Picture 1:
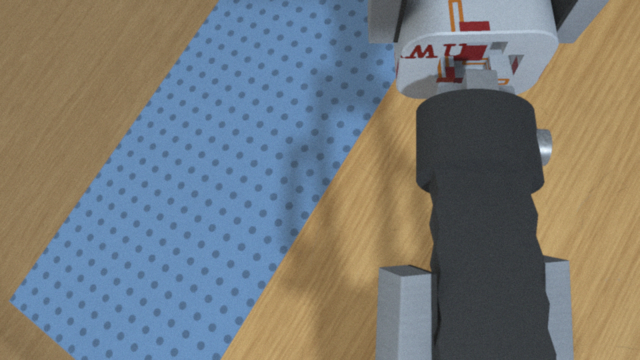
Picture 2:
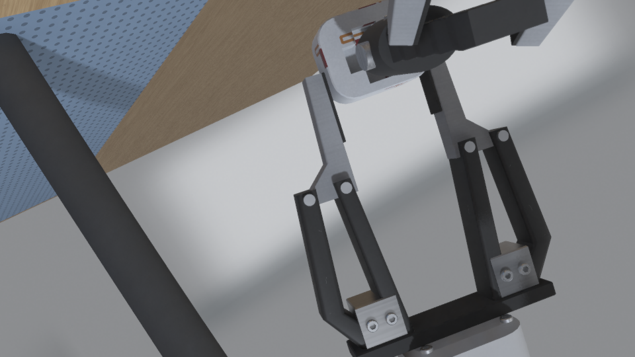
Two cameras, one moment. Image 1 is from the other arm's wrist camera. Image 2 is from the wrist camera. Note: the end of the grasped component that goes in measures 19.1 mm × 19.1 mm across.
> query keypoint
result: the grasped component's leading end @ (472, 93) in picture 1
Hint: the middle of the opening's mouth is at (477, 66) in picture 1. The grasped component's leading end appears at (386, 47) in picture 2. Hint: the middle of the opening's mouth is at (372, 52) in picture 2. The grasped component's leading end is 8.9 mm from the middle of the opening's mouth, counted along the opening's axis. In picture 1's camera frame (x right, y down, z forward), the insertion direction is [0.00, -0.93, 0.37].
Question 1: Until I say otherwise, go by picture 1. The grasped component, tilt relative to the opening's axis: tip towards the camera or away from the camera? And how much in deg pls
away, 10°

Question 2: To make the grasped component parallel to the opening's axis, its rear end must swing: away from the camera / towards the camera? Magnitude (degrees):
away, 10°

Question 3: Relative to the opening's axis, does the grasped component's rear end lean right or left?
left

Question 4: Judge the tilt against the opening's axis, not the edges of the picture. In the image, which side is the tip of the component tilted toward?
Right

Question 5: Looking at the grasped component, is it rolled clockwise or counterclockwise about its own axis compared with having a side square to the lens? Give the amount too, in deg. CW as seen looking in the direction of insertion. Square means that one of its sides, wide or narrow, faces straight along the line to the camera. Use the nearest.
clockwise, 15°

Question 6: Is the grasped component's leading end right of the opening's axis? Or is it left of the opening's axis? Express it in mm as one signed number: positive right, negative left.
-2.1

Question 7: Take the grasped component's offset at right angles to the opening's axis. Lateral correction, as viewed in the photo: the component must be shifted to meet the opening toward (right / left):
Right

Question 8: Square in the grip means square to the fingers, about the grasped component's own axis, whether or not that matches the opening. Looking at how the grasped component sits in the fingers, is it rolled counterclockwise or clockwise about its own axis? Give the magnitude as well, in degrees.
counterclockwise, 19°

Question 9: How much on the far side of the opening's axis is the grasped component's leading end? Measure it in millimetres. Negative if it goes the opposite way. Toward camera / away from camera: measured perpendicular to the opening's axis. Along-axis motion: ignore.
-1.9
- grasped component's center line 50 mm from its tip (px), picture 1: (485, 273)
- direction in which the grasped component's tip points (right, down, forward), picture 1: [0.09, -0.86, 0.50]
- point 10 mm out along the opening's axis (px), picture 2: (379, 46)
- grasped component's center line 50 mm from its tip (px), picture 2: (459, 29)
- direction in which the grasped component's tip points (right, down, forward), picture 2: [-0.28, -0.13, 0.95]
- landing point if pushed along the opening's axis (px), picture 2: (380, 53)
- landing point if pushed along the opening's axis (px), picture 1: (469, 64)
